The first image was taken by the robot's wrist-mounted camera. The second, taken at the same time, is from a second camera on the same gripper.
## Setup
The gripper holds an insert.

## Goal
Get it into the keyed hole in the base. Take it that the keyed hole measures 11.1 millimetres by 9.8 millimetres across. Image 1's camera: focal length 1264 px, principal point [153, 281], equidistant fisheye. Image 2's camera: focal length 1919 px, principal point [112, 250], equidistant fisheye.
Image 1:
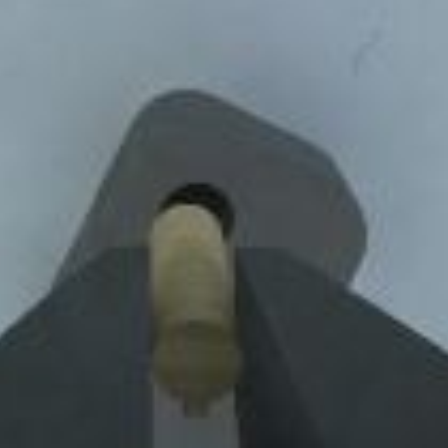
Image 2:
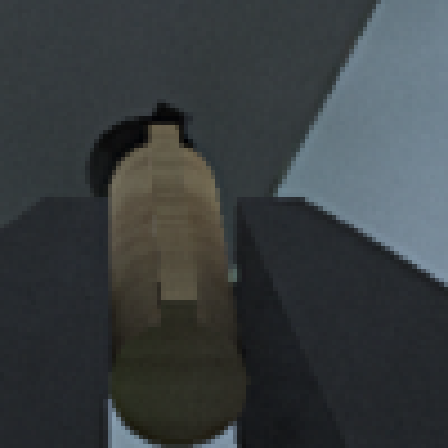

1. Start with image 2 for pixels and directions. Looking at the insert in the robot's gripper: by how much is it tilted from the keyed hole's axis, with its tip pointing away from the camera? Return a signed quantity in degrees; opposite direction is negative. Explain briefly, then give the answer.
If it were straight, the insert would be seen about 18° from end-on
It's seen about 18° from end-on
Its back end leans 18 - 18 = 0°
=> 0

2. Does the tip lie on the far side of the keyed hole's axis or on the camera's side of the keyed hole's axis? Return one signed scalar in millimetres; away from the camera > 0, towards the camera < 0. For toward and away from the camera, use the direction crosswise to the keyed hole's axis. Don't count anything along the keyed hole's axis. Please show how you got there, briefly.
Image 2: tip at [163, 193], keyed hole at [143, 171]
Image 1: tip at [186, 237], keyed hole at [196, 219]
Let g be the gap along the axis, d the offset away from image 2's camera, and s the offset to the right in image 2
s ≈ 1.5 mm
In image 2 it looks 1.9 mm out along the axis: 0.29 g + 0.96 d - 0.01 s = 1.9
In image 1 it looks 2.2 mm out along the axis: 0.29 g - 0.96 d - 0.05 s = 2.2
Solving: g = 7.2 mm, d = -0.2 mm
=> -0.2

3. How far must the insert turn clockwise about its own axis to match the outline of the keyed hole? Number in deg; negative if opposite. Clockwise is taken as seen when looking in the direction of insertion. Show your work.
Across its tip, its midline runs from [110, 193] to [215, 193]
Matched to the keyed hole, that would run from [115, 171] to [209, 215]
So it's rolled about 26° counterclockwise
=> 26

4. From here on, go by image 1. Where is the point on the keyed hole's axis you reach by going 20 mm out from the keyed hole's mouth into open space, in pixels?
[202, 268]

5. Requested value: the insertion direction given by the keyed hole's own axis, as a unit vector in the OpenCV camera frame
[0.00, -0.33, 0.94]

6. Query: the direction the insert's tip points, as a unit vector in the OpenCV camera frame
[0.00, -0.33, 0.94]

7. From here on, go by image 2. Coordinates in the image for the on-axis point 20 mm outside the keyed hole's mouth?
[147, 249]

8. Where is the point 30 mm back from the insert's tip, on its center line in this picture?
[174, 328]

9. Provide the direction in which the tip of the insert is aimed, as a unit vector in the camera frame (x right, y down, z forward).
[0.00, -0.33, 0.94]

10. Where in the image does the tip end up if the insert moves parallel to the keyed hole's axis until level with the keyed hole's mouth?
[161, 168]

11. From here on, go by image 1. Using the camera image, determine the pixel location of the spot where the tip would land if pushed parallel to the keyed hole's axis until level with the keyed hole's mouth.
[185, 221]
